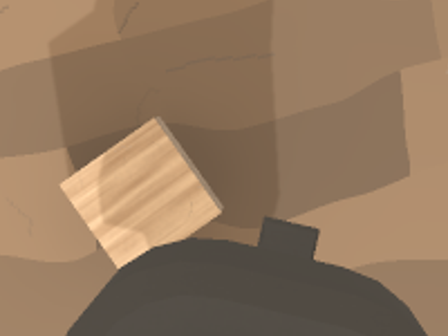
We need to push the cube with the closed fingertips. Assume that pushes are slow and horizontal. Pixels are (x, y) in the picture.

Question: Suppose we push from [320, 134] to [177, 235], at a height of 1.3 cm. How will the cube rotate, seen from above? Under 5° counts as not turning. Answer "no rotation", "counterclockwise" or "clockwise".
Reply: clockwise
